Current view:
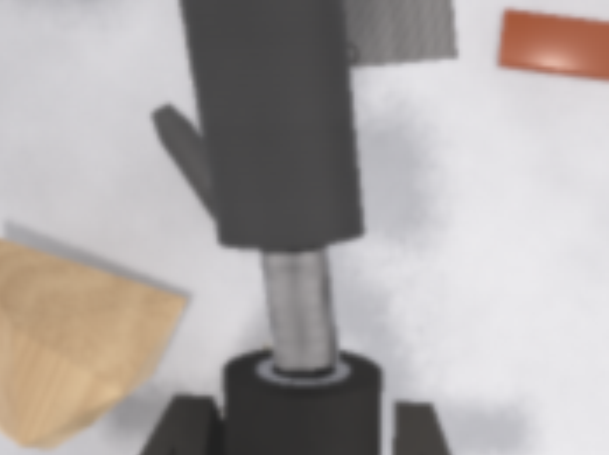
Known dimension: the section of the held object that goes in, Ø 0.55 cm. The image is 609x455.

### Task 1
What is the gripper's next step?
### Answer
Swing the held object's rear end 6.1 deg to the right and 2.7 deg toward the viewer, pivoting on its tip. Move the held object 0.0037 m away from the viewer. Then slide it straight in.

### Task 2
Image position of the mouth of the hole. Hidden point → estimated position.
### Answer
[303, 369]

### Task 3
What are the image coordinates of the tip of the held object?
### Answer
[308, 369]

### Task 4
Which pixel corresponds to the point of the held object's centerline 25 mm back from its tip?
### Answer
[269, 44]

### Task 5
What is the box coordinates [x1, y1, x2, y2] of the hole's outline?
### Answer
[270, 359, 336, 380]

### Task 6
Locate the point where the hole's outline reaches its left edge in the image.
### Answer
[270, 369]

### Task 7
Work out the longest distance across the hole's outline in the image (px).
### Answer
66 px

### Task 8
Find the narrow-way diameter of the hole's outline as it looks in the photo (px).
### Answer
21 px

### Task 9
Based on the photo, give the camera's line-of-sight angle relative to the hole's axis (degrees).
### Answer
71.2 deg

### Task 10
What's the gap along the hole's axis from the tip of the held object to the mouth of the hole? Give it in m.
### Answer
0.0013 m

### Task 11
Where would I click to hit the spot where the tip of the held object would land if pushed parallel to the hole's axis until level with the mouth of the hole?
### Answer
[308, 383]
